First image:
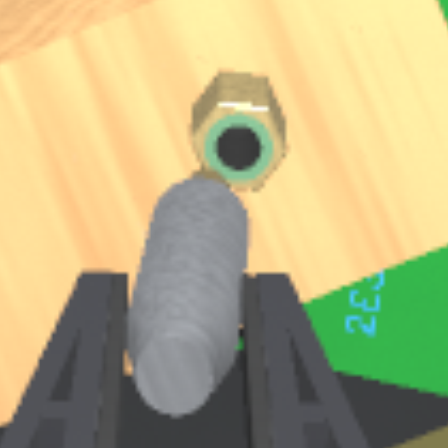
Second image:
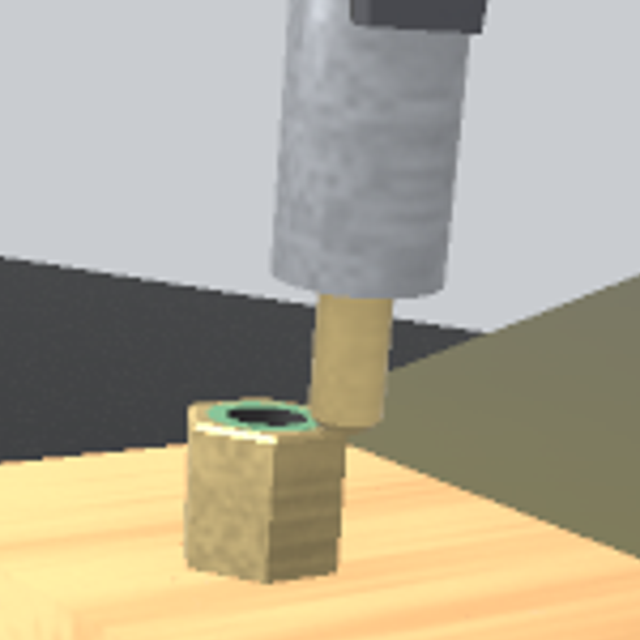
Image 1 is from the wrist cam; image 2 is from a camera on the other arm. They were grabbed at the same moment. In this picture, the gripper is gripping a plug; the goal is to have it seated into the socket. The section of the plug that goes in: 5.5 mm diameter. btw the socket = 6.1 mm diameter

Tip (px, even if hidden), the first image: x=208, y=185
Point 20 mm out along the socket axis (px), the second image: x=283, y=139
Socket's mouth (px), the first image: x=238, y=147
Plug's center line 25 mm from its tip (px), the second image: x=374, y=73
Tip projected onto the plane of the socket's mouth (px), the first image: x=208, y=184

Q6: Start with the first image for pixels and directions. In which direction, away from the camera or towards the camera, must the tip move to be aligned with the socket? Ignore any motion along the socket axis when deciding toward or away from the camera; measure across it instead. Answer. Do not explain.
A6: Towards

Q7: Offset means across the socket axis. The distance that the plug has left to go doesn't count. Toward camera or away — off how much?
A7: 5 mm away from the camera.
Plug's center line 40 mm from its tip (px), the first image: x=175, y=366
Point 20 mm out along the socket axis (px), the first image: x=238, y=223
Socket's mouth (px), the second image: x=267, y=416
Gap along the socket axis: 0 mm
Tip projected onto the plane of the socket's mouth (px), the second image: x=344, y=430

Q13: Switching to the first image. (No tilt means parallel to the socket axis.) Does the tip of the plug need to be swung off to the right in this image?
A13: No.

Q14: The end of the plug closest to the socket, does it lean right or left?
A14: It leans right.
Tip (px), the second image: x=344, y=426
